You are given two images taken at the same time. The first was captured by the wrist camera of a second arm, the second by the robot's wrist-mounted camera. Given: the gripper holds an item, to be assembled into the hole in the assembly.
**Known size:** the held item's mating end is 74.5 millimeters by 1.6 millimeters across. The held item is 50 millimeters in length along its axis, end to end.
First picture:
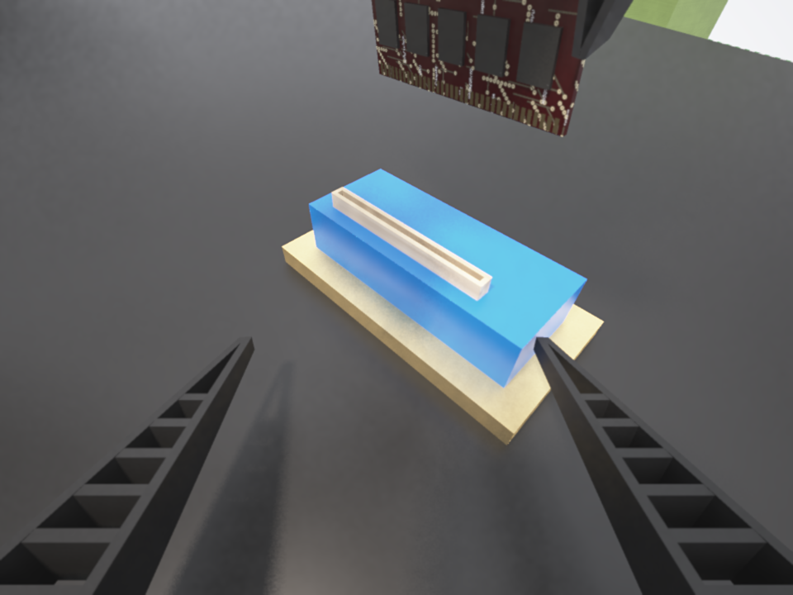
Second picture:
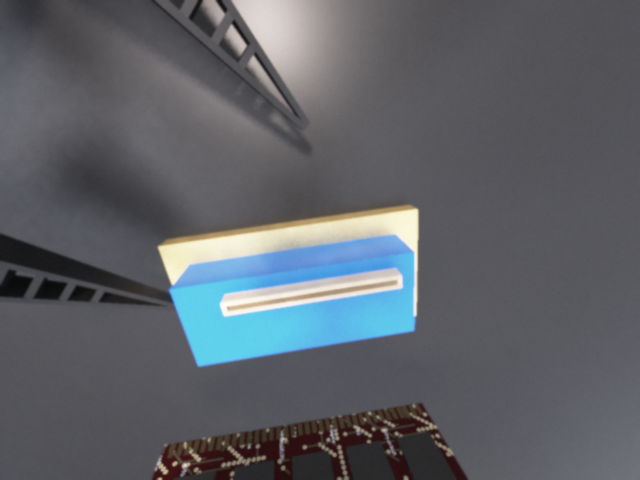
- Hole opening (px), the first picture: [402, 230]
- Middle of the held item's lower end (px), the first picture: [456, 99]
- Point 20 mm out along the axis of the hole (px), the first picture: [404, 183]
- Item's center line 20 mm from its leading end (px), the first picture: [458, 19]
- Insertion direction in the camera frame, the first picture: [-0.02, 0.67, 0.75]
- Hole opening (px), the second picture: [313, 295]
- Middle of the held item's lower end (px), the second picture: [302, 423]
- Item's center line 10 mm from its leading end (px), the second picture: [305, 459]
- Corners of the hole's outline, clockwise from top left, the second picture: [226, 306], [397, 279], [397, 285], [228, 311]
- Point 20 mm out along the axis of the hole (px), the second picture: [317, 325]
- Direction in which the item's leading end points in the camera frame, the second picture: [-0.16, -0.27, 0.95]
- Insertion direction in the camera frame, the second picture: [-0.10, -0.36, 0.93]
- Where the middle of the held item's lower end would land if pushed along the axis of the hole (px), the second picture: [298, 321]
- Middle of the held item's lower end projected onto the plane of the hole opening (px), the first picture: [439, 226]
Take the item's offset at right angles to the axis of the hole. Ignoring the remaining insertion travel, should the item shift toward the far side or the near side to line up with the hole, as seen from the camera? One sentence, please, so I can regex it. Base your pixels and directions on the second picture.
It should shift toward the near side.
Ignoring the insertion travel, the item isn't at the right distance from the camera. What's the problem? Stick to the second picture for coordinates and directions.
It's too far from the camera.
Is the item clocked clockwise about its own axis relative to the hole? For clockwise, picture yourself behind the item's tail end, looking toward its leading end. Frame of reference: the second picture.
Yes
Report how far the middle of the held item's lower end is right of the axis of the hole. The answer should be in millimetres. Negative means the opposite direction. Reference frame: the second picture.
-8
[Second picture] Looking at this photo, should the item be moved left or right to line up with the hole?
It should be moved right.
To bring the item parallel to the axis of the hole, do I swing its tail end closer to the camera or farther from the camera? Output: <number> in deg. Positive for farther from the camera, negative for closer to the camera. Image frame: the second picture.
5
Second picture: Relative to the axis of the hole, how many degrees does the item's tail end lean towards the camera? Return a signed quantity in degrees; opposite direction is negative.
5
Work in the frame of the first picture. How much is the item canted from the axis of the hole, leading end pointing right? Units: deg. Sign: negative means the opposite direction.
6
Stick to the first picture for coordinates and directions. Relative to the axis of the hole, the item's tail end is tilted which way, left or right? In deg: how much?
Left, 6°
